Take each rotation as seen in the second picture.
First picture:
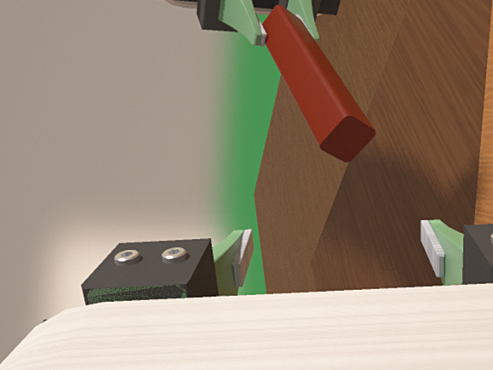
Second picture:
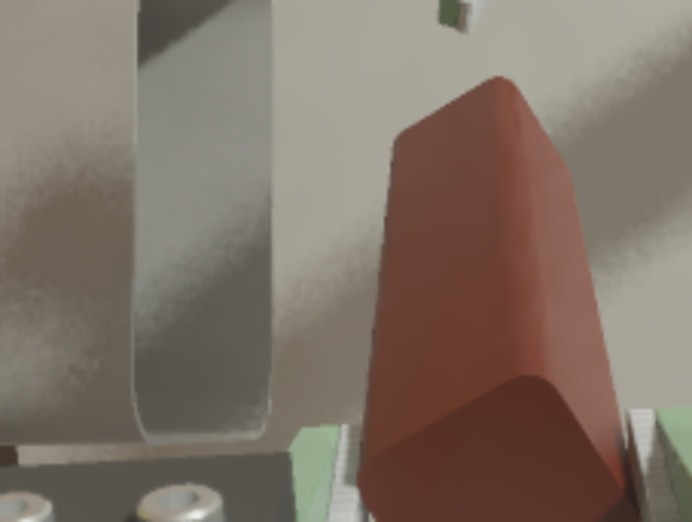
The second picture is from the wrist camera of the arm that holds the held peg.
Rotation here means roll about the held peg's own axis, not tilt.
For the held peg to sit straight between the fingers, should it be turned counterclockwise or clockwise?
clockwise
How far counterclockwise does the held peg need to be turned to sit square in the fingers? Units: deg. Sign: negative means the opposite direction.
-28
